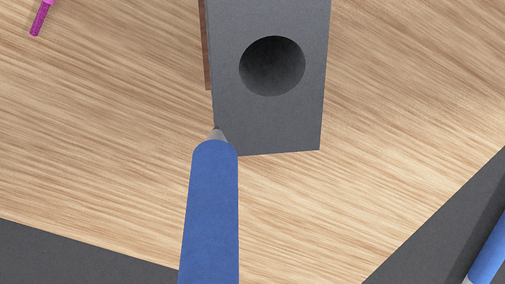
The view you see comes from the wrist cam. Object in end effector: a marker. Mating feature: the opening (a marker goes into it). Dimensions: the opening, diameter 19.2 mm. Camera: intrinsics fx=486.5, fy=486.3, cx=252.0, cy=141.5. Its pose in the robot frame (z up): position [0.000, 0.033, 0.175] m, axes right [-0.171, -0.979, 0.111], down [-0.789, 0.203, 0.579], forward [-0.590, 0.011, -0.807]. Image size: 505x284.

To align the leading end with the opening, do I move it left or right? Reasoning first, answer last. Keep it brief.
Leading end at (216, 127), opening at (272, 67)
Gap along the axis ≈ 3.0 mm
Pushed straight in, it lands at (216, 121)
Its miss has a component of 65.3 px left
Scale that way ≈ 3.43 px/mm
Offset = 65.3 / 3.43 = 19.0 mm
So: Right
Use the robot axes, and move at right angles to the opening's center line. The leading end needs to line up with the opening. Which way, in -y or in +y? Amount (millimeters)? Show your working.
Move right ≈ 19.0 mm, along [-0.02, -1.00, 0.00]
Move away from the camera ≈ -14.4 mm, along [-1.00, 0.02, 0.00]
y: 19.0 × -1.0 + -14.4 × 0.02 = -19.3 mm
So: -y, 19.3 mm
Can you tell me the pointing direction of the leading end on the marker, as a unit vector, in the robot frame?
[-0.03, -0.08, -1.00]
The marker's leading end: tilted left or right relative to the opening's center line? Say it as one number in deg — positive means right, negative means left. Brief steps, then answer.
Leading end at (216, 127)
50 mm back along its center line: (209, 256)
If it were straight, that would be at (228, 257)
The difference has a component of 18.2 px left
At about 4.72 px/mm, that's 18.2 / 4.72 = 3.9 mm
Its tail end leans asin(3.9 / 50) = 4° that way, so its leading end points right
So: 4
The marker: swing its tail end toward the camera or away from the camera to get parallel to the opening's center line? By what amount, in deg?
Away, 2°
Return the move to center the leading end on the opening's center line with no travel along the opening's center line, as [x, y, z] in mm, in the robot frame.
[14.0, -19.3, 0.0]
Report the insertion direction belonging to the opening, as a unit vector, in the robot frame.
[0.00, 0.00, -1.00]
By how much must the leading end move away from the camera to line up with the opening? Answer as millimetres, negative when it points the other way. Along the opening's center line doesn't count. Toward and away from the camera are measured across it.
-14.4
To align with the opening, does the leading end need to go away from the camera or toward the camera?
Toward
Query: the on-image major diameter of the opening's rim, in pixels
68 px
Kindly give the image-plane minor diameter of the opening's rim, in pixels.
60 px
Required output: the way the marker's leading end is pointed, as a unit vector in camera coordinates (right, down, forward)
[-0.03, -0.57, 0.82]
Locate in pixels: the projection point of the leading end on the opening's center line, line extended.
(273, 72)
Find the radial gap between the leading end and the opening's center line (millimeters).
23.9 mm
